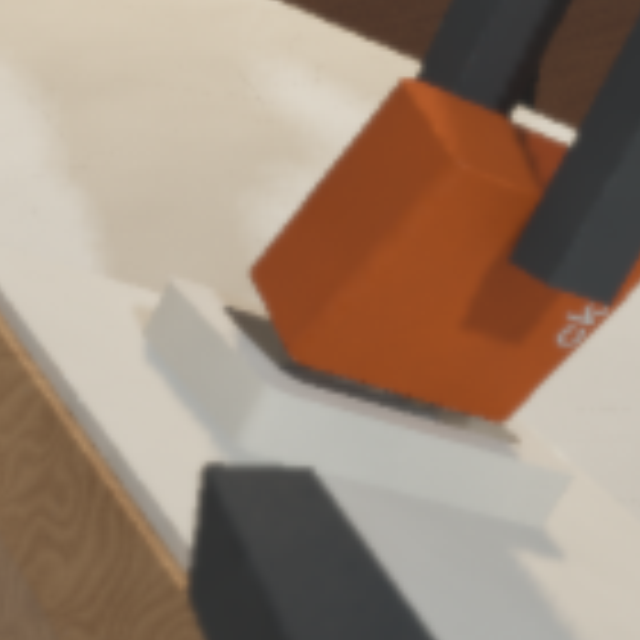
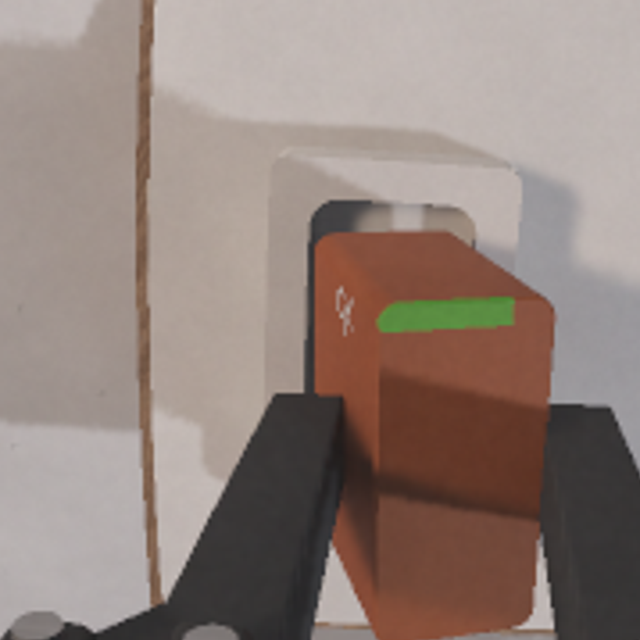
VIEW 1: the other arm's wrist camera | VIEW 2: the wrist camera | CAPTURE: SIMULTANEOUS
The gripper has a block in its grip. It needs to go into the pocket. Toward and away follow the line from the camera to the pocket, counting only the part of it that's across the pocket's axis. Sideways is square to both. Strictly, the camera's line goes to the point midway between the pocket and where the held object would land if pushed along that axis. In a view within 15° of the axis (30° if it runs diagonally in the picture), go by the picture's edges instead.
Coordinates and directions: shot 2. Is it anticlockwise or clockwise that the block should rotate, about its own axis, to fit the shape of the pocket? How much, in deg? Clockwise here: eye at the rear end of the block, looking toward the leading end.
Clockwise, 2°
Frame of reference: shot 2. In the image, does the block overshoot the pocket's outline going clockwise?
No.
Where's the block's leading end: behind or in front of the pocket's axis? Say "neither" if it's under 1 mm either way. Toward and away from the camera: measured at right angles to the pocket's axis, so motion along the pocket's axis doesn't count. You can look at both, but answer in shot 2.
Behind
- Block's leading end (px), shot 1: (377, 348)
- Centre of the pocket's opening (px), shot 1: (372, 375)
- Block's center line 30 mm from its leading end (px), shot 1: (502, 207)
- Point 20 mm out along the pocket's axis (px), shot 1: (435, 266)
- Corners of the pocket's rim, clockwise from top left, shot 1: (212, 301), (445, 372), (531, 449), (286, 378)
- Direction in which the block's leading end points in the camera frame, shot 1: [-0.48, 0.68, 0.55]
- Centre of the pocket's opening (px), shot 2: (385, 357)
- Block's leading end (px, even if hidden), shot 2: (383, 378)
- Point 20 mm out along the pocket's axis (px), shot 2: (383, 404)
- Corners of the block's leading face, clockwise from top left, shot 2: (316, 236), (455, 231), (444, 503), (317, 516)
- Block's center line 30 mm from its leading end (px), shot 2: (441, 453)
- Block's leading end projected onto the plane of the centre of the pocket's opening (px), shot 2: (384, 368)
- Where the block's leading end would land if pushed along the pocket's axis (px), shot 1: (363, 372)
